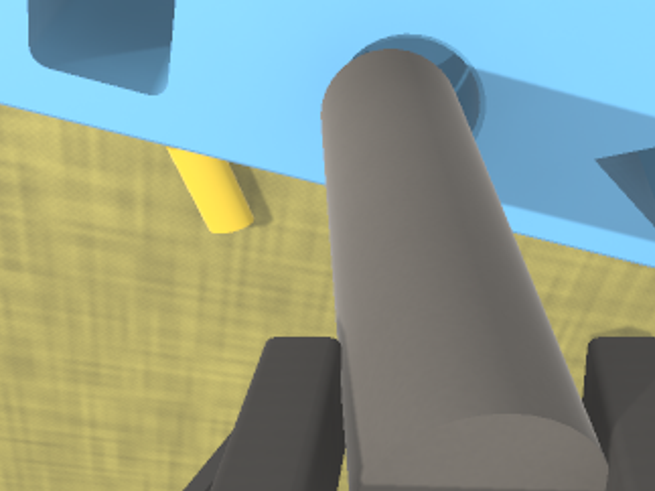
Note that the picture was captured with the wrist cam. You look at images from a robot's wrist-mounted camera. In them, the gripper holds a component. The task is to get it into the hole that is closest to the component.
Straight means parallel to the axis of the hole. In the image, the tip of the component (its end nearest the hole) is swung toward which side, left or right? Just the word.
left

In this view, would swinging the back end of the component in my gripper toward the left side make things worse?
No

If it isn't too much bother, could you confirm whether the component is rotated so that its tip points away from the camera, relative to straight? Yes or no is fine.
Yes

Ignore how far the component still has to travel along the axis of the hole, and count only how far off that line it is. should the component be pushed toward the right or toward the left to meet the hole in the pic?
toward the right

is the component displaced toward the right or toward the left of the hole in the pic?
toward the left

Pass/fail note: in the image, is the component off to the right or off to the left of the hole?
Off to the left

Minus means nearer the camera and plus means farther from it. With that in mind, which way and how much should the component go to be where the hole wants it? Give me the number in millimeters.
-1 mm
